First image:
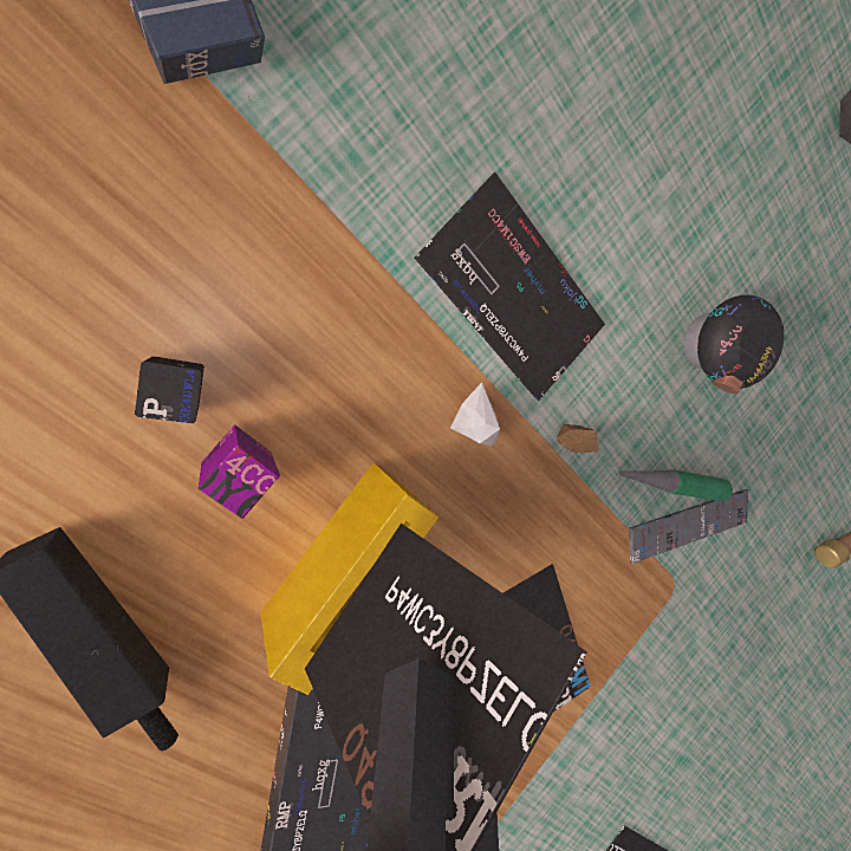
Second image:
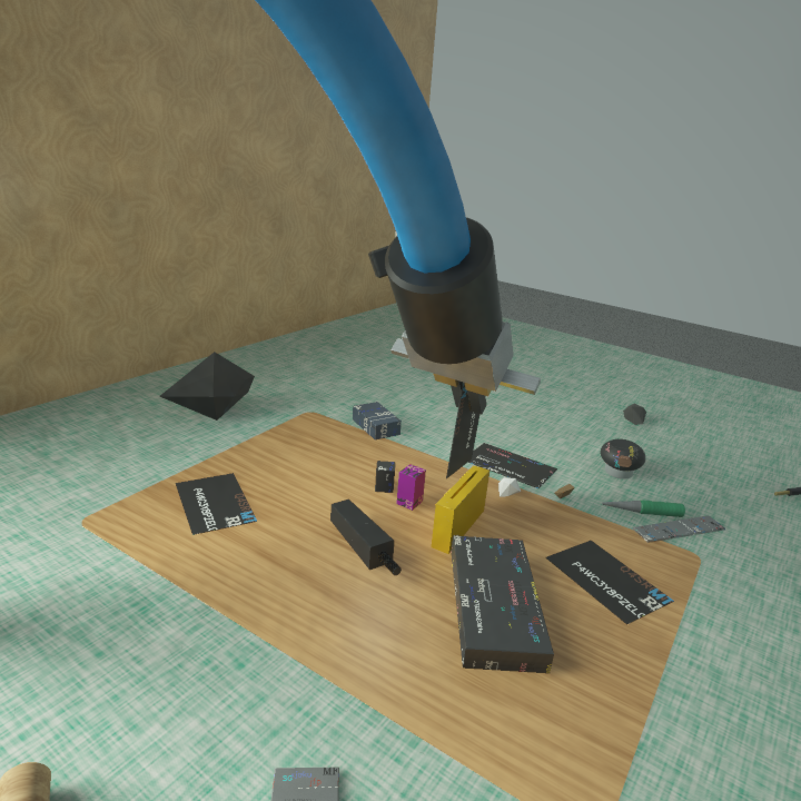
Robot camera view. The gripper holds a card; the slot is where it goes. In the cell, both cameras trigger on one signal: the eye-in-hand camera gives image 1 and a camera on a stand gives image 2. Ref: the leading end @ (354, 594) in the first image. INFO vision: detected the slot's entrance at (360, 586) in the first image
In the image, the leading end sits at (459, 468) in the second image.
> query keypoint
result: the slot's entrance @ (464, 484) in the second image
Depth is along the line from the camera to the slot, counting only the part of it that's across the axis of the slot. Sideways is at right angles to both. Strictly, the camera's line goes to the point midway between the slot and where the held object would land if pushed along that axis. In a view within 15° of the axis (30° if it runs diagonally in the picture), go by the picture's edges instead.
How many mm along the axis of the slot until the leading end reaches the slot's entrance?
12.5 mm
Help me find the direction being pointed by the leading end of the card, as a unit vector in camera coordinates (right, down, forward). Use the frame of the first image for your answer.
[-0.43, -0.11, 0.89]
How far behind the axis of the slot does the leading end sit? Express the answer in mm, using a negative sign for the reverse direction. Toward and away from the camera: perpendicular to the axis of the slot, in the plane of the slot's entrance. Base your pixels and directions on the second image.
2.8
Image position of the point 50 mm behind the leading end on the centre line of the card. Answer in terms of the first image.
(421, 677)
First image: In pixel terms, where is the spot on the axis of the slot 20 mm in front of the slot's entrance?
(376, 616)
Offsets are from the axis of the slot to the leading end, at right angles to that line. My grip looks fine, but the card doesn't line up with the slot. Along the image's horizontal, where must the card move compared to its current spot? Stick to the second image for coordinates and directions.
To the right of it.
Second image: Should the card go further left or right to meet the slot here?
right
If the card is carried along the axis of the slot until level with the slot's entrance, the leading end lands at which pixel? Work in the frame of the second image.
(457, 481)
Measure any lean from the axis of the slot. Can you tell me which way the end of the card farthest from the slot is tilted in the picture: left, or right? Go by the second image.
Right
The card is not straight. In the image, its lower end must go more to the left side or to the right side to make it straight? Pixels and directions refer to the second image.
right
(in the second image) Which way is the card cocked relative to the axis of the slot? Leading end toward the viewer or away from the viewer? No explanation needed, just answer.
Toward
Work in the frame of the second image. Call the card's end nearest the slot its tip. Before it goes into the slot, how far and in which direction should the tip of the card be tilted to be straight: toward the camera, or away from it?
6° away from the camera
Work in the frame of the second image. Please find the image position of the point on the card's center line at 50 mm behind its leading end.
(469, 414)
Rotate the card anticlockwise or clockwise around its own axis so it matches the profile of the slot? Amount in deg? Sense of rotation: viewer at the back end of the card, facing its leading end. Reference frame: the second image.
0 degrees
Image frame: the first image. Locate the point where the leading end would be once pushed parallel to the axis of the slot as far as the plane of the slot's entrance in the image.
(346, 576)
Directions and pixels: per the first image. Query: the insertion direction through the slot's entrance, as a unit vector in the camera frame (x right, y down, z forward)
[-0.36, -0.19, 0.91]
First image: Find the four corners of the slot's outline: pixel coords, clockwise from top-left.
(406, 520), (411, 524), (315, 653), (309, 650)
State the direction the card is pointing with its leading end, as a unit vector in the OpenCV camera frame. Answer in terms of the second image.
[-0.13, 0.94, 0.31]
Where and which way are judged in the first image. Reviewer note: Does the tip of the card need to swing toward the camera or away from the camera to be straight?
The tip needs to swing 2° toward the camera.
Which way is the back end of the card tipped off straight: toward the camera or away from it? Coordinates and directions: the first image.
The back end is tipped toward the camera.
